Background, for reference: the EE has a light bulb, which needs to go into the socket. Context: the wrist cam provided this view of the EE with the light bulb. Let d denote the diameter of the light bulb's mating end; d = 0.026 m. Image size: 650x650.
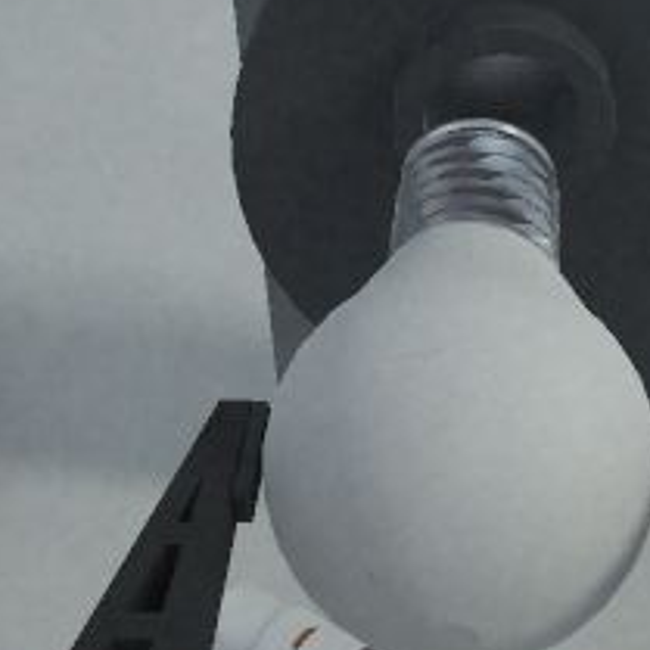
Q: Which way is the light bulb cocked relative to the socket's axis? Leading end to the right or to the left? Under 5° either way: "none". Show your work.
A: Leading end at (479, 176)
50 mm back along its center line: (463, 419)
If it were straight, that would be at (477, 386)
The difference has a component of 14.2 px to the left
At about 7.71 px/mm, that's 14.2 / 7.71 = 1.8 mm
Its tail end leans asin(1.8 / 50) = 2° that way, so its leading end points to the right
Answer: none

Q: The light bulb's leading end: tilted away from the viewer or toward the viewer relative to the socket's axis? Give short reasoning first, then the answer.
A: Leading end at (479, 176)
50 mm back along its center line: (463, 419)
If it were straight, that would be at (477, 386)
The difference has a component of 35.1 px away from the viewer
At about 5.69 px/mm, that's 35.1 / 5.69 = 6.2 mm
Its tail end leans asin(6.2 / 50) = 7° that way, so its leading end points toward the viewer
Answer: Toward

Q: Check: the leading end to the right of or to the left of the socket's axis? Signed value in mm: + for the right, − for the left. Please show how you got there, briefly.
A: Leading end at (479, 176), socket at (503, 127)
Gap along the axis ≈ 11.8 mm
Pushed straight in, it lands at (479, 139)
Its miss has a component of 24.2 px to the left
Scale that way ≈ 5.87 px/mm
Offset = 24.2 / 5.87 = 4.1 mm
Answer: -4.1

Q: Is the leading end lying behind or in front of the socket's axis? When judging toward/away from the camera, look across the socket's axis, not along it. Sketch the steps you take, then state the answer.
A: Leading end at (479, 176), socket at (503, 127)
Gap along the axis ≈ 11.8 mm
Pushed straight in, it lands at (479, 139)
Its miss has a component of 11.9 px away from the viewer
Scale that way ≈ 5.07 px/mm
Offset = 11.9 / 5.07 = 2.3 mm
Answer: Behind
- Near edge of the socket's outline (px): (503, 54)
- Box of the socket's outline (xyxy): [423, 55, 584, 194]
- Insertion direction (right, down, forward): [0.02, -0.56, 0.83]
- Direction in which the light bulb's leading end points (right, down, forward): [0.05, -0.66, 0.75]
